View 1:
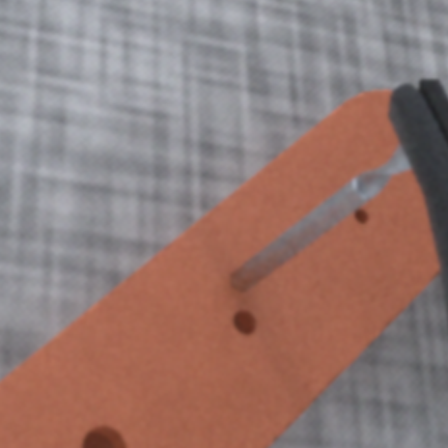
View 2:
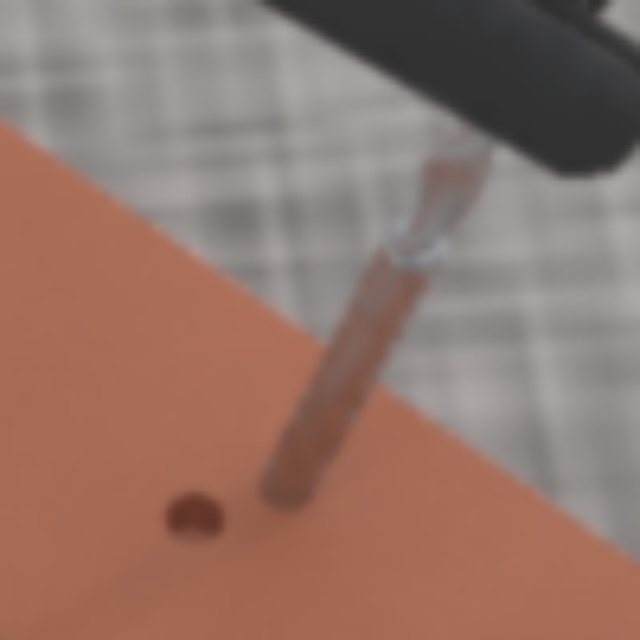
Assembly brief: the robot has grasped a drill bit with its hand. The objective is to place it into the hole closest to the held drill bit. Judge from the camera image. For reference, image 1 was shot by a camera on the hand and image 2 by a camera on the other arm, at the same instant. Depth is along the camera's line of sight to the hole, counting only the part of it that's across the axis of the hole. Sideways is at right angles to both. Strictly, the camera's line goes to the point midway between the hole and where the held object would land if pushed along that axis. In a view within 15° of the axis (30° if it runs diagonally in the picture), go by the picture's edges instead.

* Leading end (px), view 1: (238, 282)
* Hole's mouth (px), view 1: (244, 322)
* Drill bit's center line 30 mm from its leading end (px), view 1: (388, 169)
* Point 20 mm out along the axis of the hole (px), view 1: (320, 269)
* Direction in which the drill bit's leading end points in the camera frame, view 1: [-0.50, 0.57, 0.65]
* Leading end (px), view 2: (284, 489)
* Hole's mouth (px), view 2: (194, 518)
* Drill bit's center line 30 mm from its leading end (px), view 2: (445, 189)
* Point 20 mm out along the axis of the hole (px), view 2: (218, 276)
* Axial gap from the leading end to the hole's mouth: 0.6 mm
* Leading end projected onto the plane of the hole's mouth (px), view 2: (283, 495)
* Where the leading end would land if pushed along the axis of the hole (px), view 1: (236, 284)

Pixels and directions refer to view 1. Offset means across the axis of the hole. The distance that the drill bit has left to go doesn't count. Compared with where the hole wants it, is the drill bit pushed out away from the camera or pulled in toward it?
Pushed out

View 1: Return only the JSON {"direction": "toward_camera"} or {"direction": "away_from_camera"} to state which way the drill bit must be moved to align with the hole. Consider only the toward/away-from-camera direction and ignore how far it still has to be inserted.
{"direction": "toward_camera"}

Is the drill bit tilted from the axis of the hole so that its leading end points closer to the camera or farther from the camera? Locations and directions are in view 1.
Closer

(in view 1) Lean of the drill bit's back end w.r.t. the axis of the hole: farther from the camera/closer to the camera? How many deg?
Farther, 12.4°

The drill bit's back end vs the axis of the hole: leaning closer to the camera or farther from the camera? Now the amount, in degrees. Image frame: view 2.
Closer, 7.9°

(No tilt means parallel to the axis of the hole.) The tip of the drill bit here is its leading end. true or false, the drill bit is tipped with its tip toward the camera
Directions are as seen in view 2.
false
